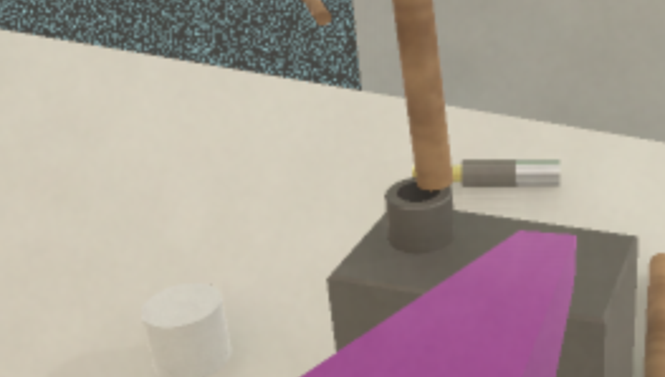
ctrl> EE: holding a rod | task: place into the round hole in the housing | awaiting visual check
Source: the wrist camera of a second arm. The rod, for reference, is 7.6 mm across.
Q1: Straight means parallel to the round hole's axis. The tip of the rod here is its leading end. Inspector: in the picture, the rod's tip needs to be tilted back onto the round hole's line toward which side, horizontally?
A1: Left
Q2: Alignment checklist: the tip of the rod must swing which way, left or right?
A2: left
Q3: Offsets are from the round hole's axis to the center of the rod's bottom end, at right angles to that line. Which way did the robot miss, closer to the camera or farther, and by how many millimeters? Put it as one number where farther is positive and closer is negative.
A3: +3.3 mm
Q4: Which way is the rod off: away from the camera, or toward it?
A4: away
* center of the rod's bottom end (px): (435, 181)
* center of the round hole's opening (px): (418, 191)
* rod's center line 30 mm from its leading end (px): (418, 48)
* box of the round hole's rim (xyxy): [397, 181, 440, 202]
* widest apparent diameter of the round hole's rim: 43 px
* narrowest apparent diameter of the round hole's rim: 20 px
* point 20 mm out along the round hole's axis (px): (412, 103)
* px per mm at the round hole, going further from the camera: 2.3
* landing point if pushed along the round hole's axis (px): (435, 182)
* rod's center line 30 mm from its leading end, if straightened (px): (426, 47)
